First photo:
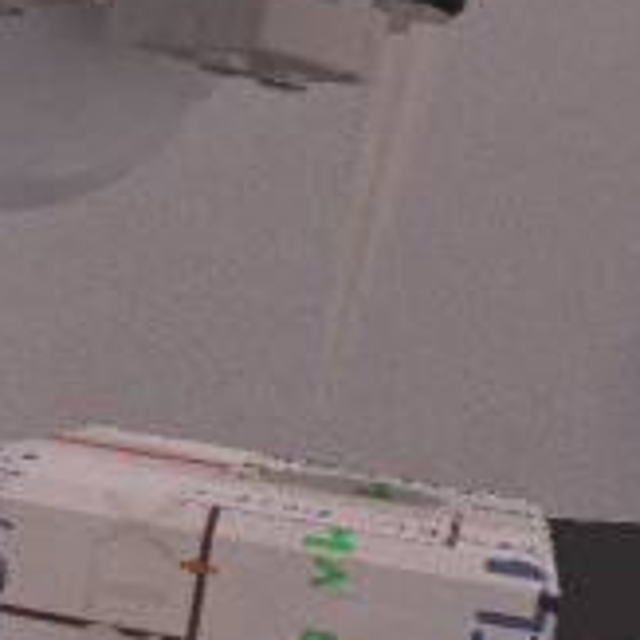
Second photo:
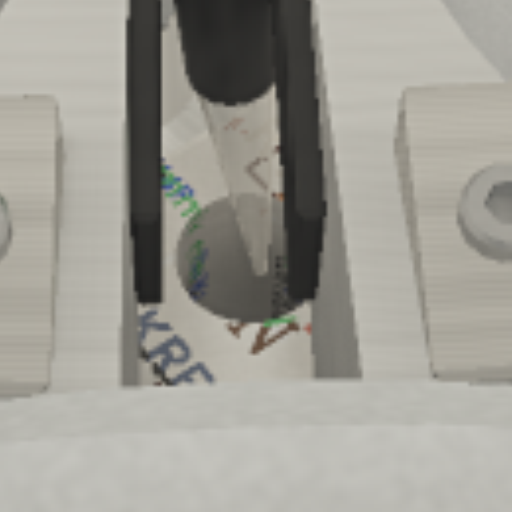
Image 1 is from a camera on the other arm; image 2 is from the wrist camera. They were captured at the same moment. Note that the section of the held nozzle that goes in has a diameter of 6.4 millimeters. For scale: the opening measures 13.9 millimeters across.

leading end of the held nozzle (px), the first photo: (318, 422)
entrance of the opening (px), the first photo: (352, 487)
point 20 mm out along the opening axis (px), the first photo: (396, 208)
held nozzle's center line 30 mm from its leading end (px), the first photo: (410, 22)
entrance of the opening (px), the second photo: (250, 256)
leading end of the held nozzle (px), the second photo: (260, 269)
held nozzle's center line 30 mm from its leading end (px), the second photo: (235, 79)
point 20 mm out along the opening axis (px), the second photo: (254, 144)
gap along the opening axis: 4.0 mm
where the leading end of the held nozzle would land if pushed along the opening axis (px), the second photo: (259, 289)
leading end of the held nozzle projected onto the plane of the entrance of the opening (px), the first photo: (309, 477)
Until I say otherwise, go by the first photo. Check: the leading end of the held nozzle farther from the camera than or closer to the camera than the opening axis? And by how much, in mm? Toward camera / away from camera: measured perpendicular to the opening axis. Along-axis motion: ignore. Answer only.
farther, 1.7 mm
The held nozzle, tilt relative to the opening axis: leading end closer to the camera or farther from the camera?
closer
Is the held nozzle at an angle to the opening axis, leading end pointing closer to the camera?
yes
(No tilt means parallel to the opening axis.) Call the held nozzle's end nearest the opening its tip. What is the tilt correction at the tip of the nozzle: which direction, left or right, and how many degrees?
Right, 4.1°
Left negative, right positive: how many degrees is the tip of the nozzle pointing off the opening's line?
-4.1°
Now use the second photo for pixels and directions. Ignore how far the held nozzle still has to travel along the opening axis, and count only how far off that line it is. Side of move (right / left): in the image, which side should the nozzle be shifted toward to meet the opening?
Left
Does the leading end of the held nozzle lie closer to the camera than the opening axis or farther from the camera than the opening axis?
closer
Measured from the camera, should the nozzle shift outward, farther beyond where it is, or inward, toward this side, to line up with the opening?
Outward
